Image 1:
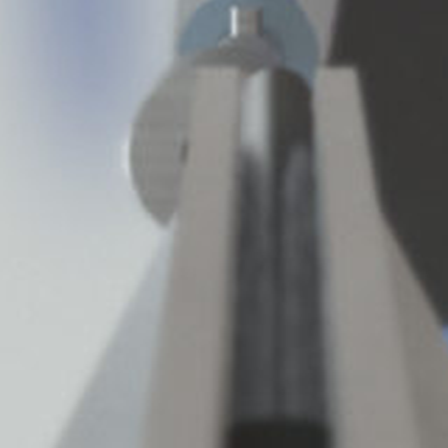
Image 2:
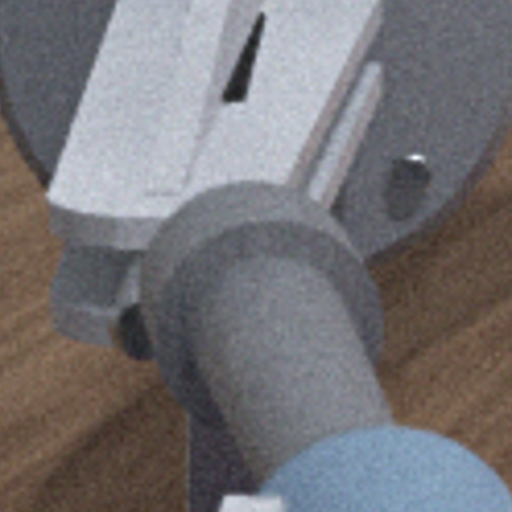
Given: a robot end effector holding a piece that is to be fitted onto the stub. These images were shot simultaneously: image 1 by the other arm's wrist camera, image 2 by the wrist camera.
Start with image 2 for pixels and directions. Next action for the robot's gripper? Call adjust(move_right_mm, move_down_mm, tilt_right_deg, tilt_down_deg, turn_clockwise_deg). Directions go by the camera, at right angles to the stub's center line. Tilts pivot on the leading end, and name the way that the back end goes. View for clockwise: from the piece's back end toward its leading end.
adjust(-8.1, 4.9, -11, -2, 0)
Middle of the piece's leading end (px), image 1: (216, 156)
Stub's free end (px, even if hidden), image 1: (277, 96)
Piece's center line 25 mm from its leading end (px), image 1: (232, 106)
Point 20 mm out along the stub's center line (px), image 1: (277, 18)
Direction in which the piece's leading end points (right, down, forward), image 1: [-0.02, 0.09, -1.00]
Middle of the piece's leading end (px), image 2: (248, 285)
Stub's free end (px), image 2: (143, 327)
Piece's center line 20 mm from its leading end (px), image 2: (286, 367)
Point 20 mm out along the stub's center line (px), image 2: (114, 401)
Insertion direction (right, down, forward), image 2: [-0.03, -0.23, 0.97]
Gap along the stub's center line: 8 mm
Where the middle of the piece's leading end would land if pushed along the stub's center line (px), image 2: (255, 260)
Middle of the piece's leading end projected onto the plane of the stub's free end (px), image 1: (213, 192)
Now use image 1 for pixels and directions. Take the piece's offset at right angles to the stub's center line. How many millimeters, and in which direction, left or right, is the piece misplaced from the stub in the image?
5 mm, left
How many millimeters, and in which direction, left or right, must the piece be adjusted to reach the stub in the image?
5 mm, right
